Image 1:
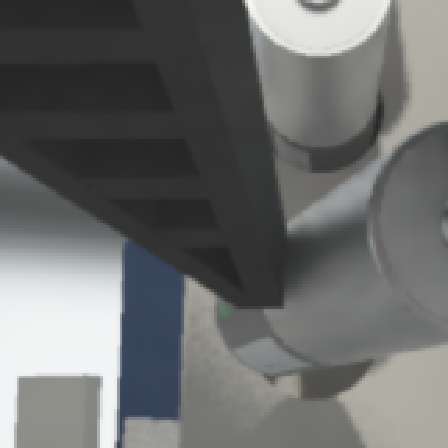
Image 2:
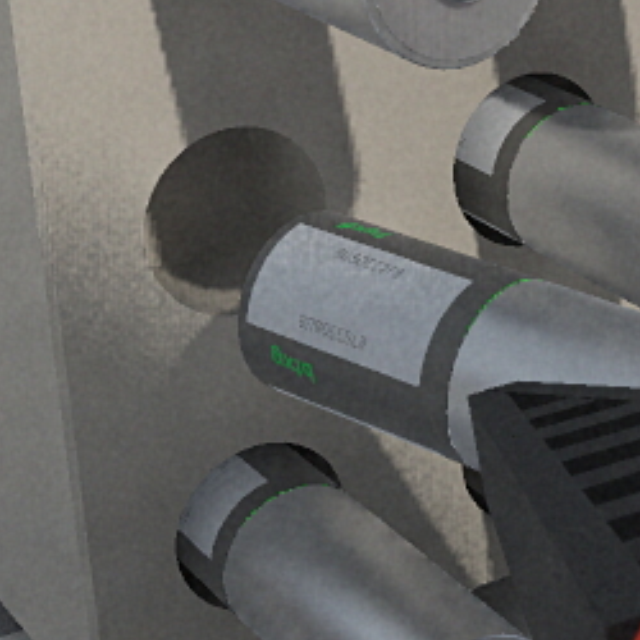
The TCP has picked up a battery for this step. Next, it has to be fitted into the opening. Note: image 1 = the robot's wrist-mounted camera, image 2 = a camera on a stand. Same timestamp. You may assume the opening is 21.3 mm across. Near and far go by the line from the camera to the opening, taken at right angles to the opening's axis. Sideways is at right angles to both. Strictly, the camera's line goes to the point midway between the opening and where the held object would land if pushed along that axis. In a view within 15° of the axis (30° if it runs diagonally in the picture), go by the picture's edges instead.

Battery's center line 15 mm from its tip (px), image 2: (419,342)
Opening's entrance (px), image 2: (237,222)

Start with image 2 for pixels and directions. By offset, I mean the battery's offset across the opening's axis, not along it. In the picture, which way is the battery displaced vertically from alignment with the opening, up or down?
Down

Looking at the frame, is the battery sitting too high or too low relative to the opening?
Too low
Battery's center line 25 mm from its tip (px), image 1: (331,288)
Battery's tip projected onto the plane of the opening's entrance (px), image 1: (285,331)

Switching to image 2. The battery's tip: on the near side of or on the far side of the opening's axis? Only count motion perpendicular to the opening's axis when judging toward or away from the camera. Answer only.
Near side

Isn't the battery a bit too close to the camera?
Yes

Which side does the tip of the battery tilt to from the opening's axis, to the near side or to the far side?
Near side

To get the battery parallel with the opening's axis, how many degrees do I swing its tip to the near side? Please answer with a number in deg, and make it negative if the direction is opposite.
-13
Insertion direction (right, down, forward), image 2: [-0.61, -0.35, 0.71]
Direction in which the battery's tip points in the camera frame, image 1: [-0.34, 0.06, 0.94]
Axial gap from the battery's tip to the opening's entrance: 2.44 cm
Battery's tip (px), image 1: (279,310)
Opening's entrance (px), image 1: (313,334)
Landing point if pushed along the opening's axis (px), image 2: (198,227)
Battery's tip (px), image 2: (305,300)

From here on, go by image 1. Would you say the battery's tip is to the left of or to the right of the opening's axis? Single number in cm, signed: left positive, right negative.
0.45

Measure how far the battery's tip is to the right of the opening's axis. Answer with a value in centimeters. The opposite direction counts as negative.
-0.45
